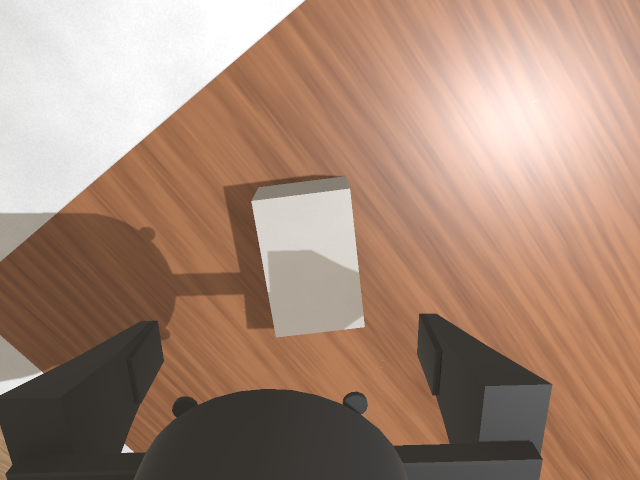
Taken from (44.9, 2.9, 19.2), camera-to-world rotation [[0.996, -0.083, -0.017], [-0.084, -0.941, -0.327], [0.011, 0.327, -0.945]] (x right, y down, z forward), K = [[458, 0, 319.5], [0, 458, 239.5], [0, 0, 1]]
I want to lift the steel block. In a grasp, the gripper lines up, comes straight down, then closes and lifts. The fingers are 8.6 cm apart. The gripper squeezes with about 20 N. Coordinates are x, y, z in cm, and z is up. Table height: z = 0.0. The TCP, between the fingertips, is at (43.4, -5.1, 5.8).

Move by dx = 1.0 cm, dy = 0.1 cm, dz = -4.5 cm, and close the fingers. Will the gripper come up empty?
No.
